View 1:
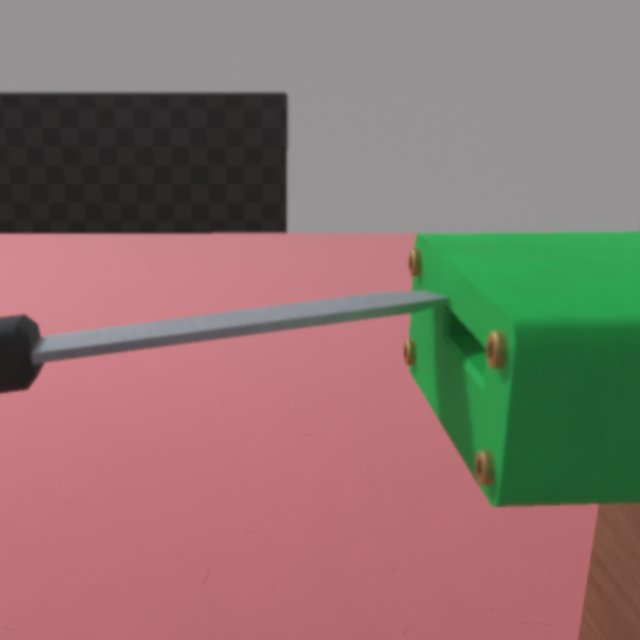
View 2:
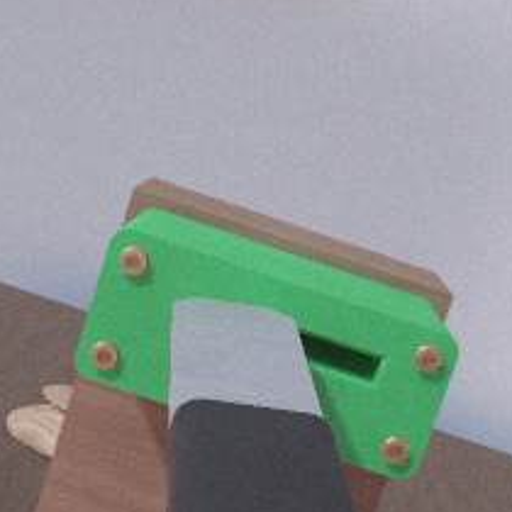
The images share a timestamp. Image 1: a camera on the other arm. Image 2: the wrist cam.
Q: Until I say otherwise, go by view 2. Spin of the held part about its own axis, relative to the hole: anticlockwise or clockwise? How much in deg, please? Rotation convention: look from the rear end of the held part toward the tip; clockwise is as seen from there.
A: anticlockwise, 9°
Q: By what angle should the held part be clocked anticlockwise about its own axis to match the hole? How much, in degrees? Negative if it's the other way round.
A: -9
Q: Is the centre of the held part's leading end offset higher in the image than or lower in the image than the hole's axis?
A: higher
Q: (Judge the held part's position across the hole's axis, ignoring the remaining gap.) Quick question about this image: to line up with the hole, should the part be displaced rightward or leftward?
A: It should be displaced rightward.
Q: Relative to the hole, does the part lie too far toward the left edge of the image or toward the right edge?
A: It lies too far toward the left edge.
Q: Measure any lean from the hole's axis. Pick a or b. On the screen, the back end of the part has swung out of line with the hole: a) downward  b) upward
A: a
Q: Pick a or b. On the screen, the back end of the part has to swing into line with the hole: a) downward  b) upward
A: b
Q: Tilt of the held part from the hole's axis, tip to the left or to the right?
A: left
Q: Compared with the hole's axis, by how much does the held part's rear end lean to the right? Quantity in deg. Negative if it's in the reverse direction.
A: +4
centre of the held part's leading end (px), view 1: (436, 296)
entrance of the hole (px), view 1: (462, 344)
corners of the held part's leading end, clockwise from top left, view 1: (424, 290), (448, 297), (449, 302), (424, 295)
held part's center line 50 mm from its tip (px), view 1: (166, 332)
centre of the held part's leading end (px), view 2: (231, 304)
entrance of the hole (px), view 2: (313, 351)
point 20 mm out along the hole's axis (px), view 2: (315, 371)
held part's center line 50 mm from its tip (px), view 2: (243, 388)
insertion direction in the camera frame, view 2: [0.00, -0.24, 0.97]
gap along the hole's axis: 0.8 mm
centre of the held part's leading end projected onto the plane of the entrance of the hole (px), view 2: (232, 303)
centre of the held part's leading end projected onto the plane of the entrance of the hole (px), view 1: (440, 296)
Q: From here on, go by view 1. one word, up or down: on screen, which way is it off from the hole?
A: up
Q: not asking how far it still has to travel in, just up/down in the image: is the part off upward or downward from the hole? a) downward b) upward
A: b
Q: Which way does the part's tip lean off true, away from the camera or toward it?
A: Away
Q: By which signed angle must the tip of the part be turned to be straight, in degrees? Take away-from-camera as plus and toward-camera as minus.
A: -5°
